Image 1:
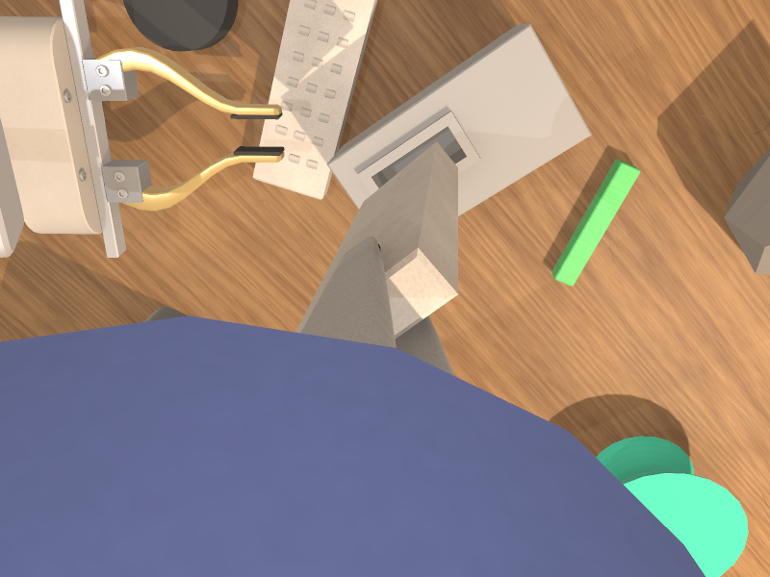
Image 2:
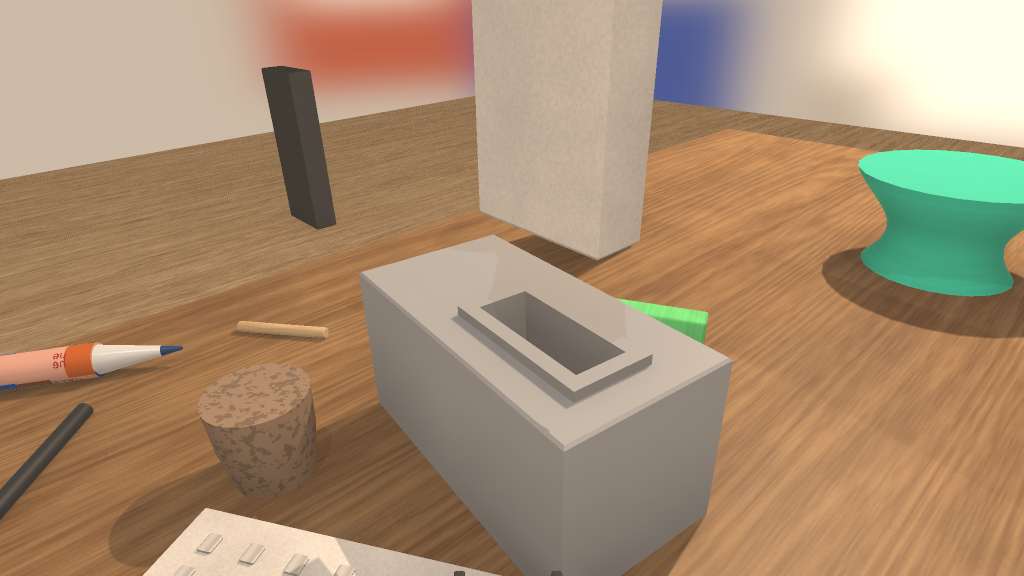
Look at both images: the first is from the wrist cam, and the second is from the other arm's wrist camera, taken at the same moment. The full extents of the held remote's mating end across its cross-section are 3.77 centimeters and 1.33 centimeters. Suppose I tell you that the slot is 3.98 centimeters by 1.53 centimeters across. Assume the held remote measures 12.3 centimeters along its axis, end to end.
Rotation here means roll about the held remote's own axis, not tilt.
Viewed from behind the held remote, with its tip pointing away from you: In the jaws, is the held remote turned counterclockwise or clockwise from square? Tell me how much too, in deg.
counterclockwise, 5°
